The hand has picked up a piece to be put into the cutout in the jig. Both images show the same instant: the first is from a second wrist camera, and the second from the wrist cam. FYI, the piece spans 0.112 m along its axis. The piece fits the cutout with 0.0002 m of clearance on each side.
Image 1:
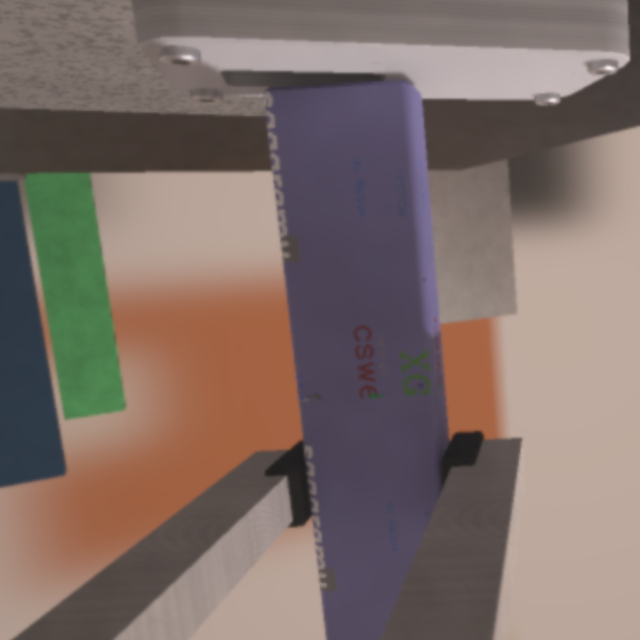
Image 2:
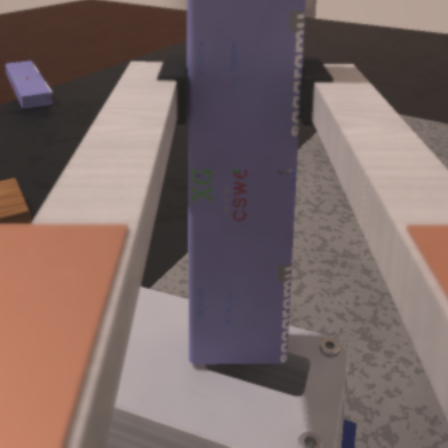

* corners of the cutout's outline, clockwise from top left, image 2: (219, 333), (312, 359), (302, 398), (202, 368)
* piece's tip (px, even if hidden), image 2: (237, 347)

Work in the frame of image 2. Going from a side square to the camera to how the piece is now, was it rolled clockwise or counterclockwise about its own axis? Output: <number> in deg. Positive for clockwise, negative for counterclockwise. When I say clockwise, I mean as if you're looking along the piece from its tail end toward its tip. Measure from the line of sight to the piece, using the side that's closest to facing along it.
-3

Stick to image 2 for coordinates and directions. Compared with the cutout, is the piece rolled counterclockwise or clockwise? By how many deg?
counterclockwise, 20 deg
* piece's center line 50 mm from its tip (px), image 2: (241, 182)
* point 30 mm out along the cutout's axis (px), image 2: (261, 266)
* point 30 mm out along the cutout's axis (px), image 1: (324, 249)
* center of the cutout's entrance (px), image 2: (258, 363)
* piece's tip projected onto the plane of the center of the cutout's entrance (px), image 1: (344, 83)

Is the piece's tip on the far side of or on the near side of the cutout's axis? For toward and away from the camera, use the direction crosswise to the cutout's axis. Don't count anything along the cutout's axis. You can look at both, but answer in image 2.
far side
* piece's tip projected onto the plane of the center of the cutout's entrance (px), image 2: (237, 350)
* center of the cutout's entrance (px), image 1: (306, 79)
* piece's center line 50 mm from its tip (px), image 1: (370, 355)
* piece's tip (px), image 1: (345, 89)

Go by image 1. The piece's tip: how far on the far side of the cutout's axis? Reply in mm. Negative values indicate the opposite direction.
2.6
